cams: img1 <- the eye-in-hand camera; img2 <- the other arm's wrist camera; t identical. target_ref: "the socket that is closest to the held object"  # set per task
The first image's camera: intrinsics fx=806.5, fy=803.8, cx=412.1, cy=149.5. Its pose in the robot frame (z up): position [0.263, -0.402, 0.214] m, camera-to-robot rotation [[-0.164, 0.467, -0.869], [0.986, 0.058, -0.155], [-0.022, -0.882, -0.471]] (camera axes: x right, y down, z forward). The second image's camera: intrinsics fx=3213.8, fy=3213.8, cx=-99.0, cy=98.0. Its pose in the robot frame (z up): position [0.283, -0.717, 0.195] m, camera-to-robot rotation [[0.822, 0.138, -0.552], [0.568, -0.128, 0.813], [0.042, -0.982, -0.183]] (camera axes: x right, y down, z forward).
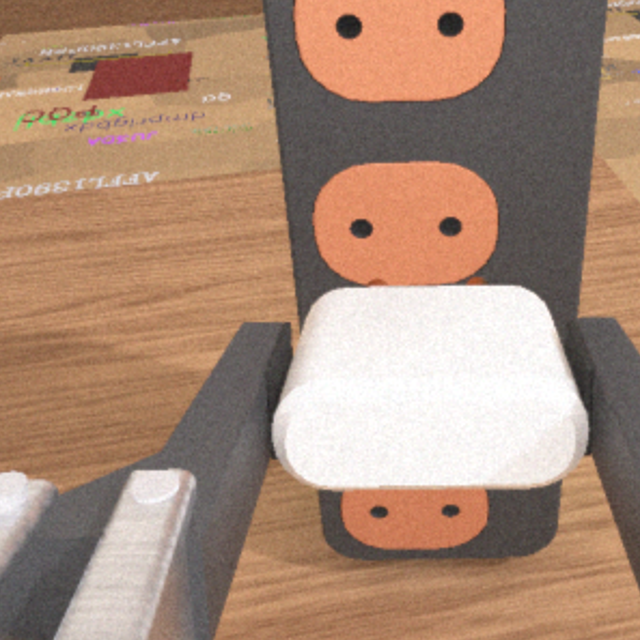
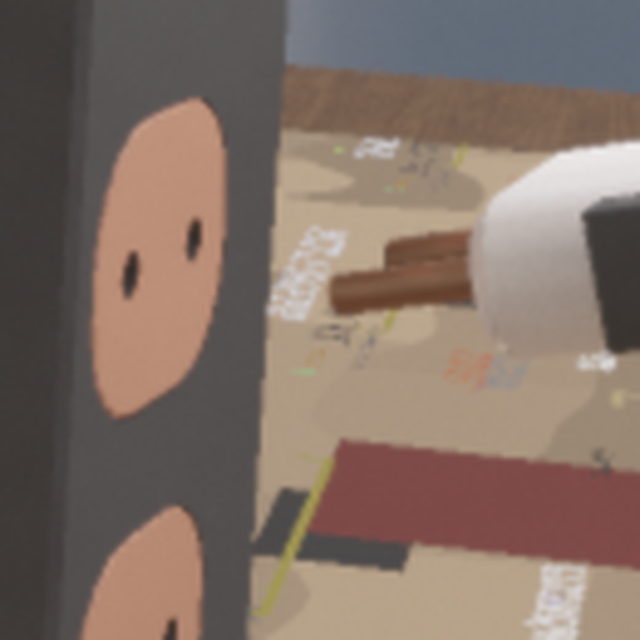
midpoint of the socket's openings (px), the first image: (406, 227)
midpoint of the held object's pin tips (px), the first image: (427, 287)
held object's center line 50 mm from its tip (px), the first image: (430, 435)
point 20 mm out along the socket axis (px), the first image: (405, 285)
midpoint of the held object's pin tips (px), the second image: (362, 277)
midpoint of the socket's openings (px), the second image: (163, 257)
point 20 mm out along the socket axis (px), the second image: (346, 283)
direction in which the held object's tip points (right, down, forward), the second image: [-0.88, 0.15, 0.45]
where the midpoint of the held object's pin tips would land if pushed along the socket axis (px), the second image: (176, 250)
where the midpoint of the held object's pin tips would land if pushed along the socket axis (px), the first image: (425, 227)
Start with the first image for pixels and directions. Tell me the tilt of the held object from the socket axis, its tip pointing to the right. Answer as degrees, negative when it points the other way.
+0.7
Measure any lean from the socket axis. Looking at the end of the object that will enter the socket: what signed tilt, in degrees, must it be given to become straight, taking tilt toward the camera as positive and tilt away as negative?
15.3°
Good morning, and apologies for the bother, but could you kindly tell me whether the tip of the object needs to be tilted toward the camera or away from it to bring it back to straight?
Toward
